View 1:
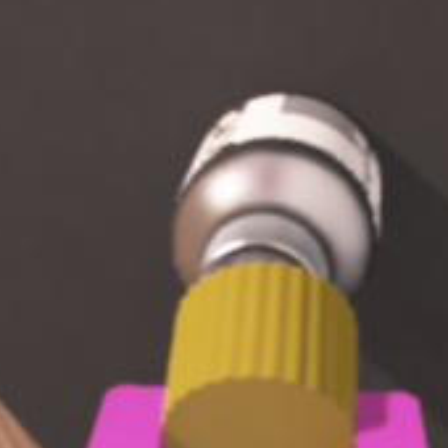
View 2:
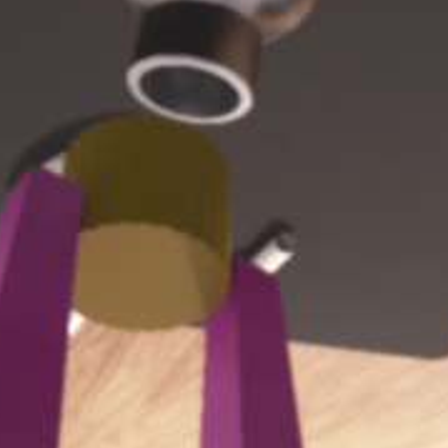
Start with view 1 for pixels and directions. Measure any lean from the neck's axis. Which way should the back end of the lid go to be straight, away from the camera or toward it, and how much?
Toward the camera, 18 degrees.

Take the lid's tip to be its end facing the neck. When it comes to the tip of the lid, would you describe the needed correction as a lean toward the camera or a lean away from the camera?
Away

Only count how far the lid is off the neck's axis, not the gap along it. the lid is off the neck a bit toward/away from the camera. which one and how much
toward, 3 mm

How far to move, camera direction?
3 mm away from the camera.

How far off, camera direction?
3 mm too close to the camera.

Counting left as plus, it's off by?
-2 mm

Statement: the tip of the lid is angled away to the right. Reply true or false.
false

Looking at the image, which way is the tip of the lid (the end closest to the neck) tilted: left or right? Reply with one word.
left

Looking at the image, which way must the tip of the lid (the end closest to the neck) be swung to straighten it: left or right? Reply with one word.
right
